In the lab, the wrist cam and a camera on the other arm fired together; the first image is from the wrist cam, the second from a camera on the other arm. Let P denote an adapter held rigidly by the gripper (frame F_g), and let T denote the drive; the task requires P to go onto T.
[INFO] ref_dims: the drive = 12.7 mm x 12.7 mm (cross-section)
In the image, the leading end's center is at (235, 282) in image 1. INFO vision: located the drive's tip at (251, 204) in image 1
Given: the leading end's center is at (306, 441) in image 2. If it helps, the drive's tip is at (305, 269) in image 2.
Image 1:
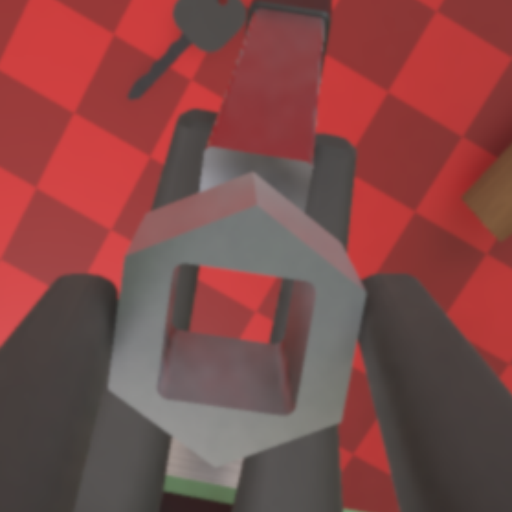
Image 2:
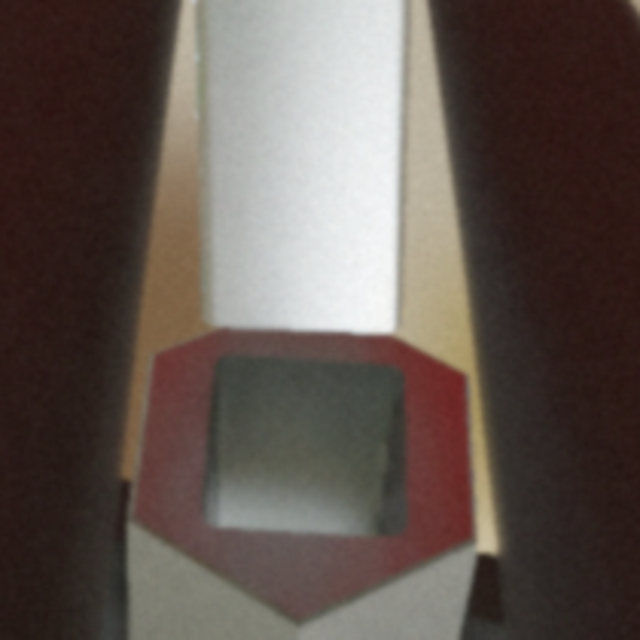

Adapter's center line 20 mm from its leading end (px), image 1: (235, 332)
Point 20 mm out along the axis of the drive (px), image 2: (305, 506)
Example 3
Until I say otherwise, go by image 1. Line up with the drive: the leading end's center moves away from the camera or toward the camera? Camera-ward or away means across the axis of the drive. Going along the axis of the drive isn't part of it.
Toward
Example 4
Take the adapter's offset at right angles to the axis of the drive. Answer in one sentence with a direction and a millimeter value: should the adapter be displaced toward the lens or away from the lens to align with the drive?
It should be displaced 6 mm toward the lens.
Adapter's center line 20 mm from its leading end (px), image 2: (291, 606)
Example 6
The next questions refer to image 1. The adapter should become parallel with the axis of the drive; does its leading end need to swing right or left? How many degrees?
Right, 3 degrees
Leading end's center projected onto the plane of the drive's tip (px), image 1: (243, 246)
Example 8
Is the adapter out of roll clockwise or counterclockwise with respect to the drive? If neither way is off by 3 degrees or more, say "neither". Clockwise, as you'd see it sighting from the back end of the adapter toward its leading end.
neither
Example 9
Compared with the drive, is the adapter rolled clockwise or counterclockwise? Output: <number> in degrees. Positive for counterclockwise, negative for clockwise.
-1
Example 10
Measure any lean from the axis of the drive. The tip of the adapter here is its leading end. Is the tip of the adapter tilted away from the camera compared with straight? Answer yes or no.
yes
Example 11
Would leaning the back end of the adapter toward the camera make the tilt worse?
Yes
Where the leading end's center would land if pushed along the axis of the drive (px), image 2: (307, 321)
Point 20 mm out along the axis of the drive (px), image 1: (235, 282)
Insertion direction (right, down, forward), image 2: [0.00, -0.92, -0.38]
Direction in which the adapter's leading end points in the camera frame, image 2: [0.05, -0.79, -0.61]
